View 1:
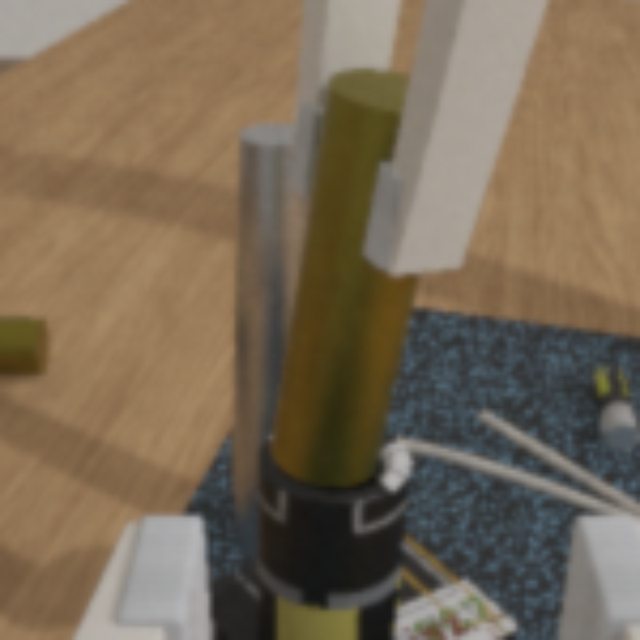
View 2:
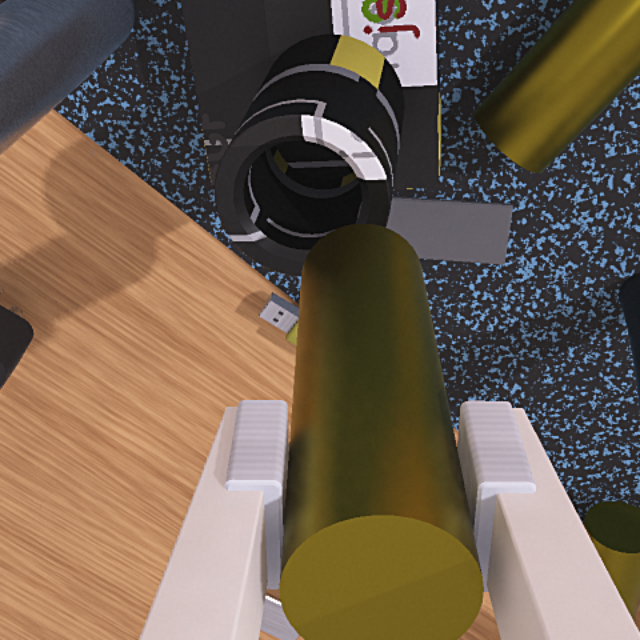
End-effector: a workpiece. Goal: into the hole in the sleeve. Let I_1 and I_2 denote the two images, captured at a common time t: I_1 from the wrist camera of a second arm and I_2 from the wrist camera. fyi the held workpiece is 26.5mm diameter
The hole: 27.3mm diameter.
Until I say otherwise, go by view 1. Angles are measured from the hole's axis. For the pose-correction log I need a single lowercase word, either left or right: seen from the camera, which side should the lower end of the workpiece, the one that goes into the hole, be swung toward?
right

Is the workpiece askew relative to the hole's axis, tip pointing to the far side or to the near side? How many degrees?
4° to the far side

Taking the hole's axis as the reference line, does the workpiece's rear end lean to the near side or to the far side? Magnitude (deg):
4° to the near side

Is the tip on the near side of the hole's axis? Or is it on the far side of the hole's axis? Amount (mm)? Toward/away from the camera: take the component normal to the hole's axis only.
18.9 mm to the near side

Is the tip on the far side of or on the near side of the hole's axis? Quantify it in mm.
18.9 mm to the near side
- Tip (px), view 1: (324, 452)
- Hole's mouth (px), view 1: (334, 458)
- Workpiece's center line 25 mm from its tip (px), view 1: (341, 367)
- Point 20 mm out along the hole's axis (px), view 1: (337, 392)
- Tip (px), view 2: (361, 279)
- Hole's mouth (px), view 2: (300, 201)
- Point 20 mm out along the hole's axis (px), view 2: (287, 242)
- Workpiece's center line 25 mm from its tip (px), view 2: (365, 336)
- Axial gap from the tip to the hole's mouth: 13.8 mm
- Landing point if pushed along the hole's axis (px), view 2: (367, 249)
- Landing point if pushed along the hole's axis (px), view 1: (323, 499)

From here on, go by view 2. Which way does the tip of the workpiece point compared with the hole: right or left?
Left

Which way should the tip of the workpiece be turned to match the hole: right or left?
Right
